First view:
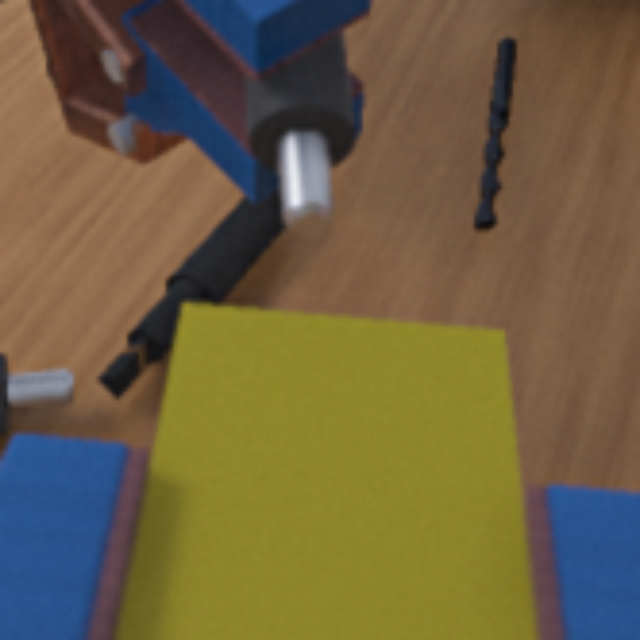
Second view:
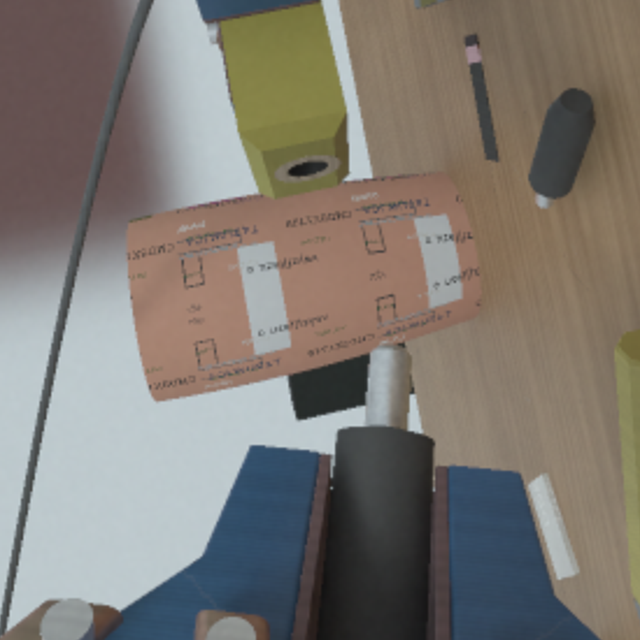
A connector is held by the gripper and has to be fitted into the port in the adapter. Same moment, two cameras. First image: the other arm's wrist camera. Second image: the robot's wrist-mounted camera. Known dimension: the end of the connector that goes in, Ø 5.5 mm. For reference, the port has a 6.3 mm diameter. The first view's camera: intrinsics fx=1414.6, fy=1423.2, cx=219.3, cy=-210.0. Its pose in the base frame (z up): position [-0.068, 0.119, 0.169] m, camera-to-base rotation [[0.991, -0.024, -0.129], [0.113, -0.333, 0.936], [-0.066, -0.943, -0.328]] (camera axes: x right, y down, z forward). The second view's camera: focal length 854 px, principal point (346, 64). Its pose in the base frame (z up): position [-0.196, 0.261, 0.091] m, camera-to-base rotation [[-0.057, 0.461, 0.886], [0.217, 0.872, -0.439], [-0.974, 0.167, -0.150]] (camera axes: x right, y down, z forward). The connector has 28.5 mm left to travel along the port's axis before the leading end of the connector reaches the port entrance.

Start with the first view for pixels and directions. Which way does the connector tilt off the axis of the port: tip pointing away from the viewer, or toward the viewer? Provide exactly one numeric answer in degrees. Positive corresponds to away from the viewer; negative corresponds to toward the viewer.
17
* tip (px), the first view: (309, 224)
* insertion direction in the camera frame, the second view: [-0.21, -0.87, 0.44]
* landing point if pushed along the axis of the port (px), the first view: (292, 427)
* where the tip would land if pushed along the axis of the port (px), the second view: (346, 151)
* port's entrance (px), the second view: (307, 168)
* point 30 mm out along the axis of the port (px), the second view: (349, 374)
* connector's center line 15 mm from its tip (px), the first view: (300, 113)
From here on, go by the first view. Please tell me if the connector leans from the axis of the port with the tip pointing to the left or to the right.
right
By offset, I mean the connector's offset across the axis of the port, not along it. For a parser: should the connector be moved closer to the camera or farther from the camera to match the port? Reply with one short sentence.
It should be moved closer to the camera.
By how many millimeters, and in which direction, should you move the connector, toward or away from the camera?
6.2 mm toward the camera
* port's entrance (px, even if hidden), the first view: (337, 376)
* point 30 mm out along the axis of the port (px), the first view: (347, 169)
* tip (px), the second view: (391, 349)
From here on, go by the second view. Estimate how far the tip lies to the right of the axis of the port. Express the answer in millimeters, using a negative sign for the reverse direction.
6.2
